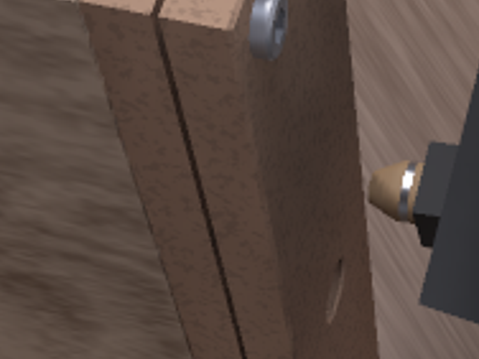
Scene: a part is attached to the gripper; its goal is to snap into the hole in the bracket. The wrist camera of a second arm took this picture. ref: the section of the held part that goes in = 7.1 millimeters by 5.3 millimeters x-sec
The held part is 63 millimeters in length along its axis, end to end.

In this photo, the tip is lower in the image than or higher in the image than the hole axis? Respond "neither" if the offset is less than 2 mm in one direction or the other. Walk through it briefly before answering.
Tip at (372, 187), hole at (335, 290)
Gap along the axis ≈ 2.3 mm
Pushed straight in, it lands at (352, 183)
Its miss has a component of 108.1 px toward the top of the picture
Scale that way ≈ 8.79 px/mm
Offset = 108.1 / 8.79 = 12.3 mm
=> Higher
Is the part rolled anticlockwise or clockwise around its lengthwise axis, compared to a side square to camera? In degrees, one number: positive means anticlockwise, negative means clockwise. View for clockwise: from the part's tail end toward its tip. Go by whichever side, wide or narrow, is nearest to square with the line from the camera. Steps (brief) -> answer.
Across its tip, its midline runs from (368, 201) to (375, 172)
Square to the camera, that would run from (370, 203) to (374, 170)
So it's rolled about 28° clockwise
=> -28
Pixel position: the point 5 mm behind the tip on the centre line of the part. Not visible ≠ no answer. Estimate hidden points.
(414, 193)
